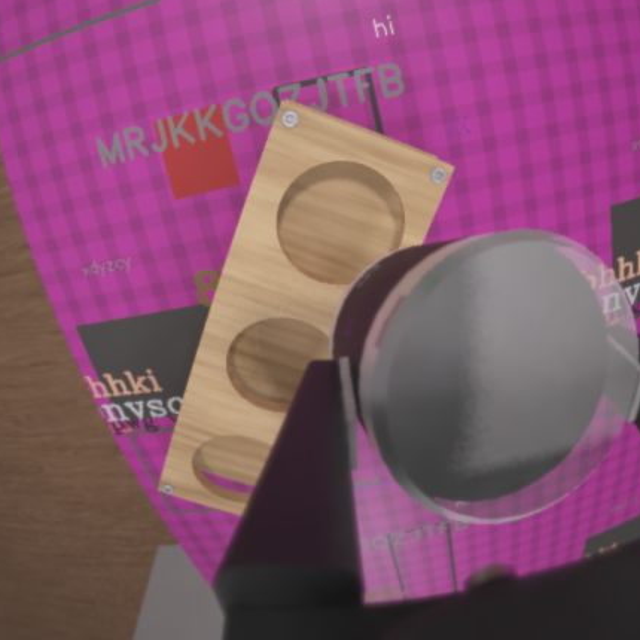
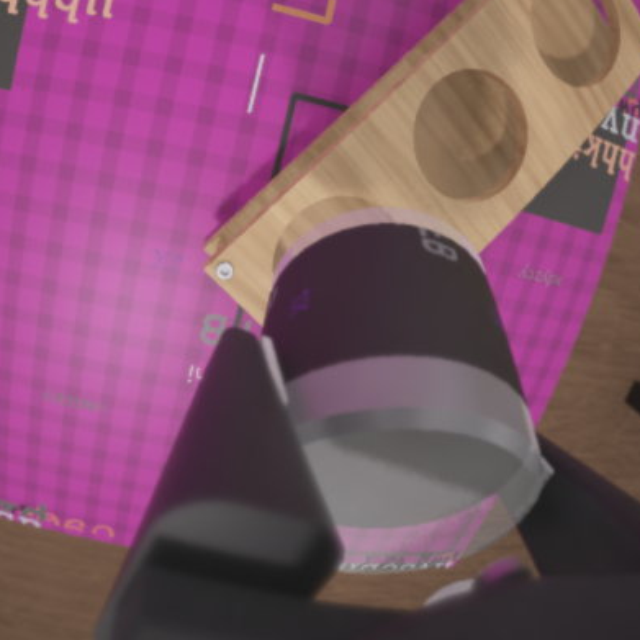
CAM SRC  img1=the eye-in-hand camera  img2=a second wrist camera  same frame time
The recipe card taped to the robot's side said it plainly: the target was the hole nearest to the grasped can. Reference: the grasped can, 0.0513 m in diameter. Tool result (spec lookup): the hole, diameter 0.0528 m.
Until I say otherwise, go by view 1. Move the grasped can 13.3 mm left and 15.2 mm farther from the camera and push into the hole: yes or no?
No. That move goes the wrong way. Tilt the grasped can's tail end 11.1° left and 18.4° farther from the camera, pivoting on its leading end. Move the grasped can 13.3 mm left and 15.2 mm closer to the camera. Then slide it straight in.
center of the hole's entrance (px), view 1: (340, 224)
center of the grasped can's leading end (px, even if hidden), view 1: (423, 340)
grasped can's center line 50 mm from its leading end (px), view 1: (510, 379)
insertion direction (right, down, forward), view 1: [-0.04, -0.22, 0.97]
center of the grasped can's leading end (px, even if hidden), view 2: (378, 299)
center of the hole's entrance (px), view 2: (340, 263)
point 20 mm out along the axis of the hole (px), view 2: (354, 281)
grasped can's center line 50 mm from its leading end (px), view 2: (386, 482)
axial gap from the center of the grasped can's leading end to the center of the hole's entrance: 77.7 mm
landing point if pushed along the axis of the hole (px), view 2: (313, 221)
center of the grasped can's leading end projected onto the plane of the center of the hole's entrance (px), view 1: (383, 247)
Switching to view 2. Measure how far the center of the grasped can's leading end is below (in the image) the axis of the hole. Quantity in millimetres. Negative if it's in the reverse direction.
-16.6
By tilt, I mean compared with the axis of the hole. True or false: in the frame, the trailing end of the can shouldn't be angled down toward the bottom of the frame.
True
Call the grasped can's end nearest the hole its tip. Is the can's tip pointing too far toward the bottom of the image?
No
